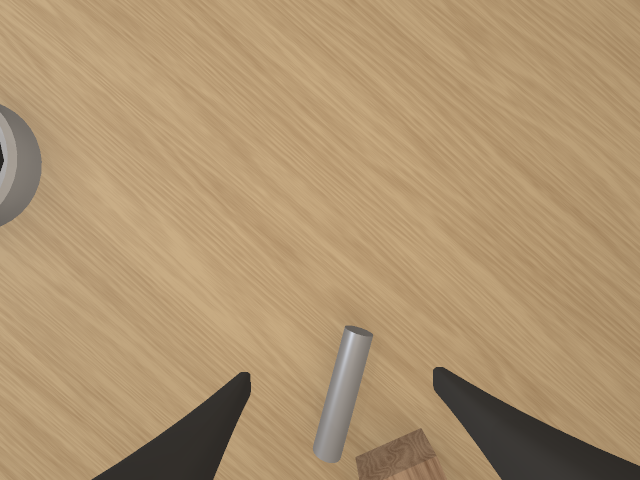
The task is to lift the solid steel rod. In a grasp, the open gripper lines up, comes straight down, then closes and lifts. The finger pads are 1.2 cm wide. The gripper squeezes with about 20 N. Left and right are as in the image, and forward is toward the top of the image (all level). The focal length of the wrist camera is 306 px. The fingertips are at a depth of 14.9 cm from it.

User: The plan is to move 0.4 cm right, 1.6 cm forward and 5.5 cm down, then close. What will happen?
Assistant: A finger catches its edge, and pushes it aside.

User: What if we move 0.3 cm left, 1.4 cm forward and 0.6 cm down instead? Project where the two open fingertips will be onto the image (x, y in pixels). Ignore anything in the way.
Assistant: (248, 350) and (423, 346)

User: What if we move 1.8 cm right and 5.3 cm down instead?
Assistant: (296, 346) and (430, 343)

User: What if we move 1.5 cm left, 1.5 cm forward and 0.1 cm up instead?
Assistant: (218, 353) and (402, 349)

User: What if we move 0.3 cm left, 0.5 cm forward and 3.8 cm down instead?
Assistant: (259, 346) and (405, 342)

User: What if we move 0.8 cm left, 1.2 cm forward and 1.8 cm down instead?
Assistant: (244, 346) and (406, 342)

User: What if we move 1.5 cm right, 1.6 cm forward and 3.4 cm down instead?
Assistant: (288, 330) and (436, 326)

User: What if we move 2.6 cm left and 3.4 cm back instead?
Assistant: (196, 453) and (379, 448)

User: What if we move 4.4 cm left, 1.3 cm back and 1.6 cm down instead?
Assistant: (174, 393) and (339, 389)
